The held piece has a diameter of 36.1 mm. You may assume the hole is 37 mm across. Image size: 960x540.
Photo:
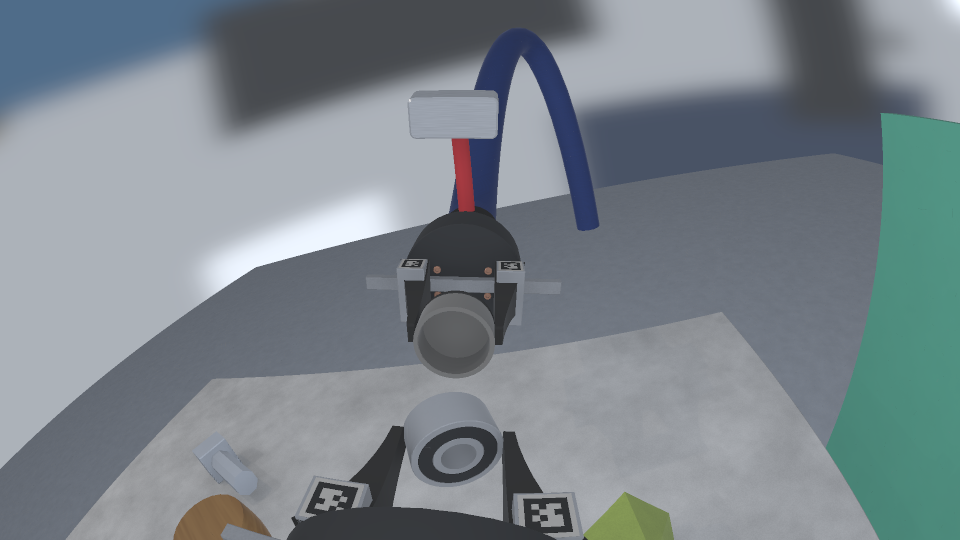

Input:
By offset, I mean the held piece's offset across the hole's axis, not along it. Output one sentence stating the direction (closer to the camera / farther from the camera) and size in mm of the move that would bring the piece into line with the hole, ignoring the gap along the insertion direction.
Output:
Move it 8 mm closer to the camera.

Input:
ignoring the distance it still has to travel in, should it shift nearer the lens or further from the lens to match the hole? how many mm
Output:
nearer the lens, 8 mm

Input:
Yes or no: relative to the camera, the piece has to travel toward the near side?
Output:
Yes

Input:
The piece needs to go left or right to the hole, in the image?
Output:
Left

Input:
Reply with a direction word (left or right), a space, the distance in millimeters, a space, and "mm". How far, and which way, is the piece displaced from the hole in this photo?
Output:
right 3 mm

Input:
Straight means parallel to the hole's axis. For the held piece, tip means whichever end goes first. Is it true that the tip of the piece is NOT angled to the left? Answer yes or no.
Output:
no
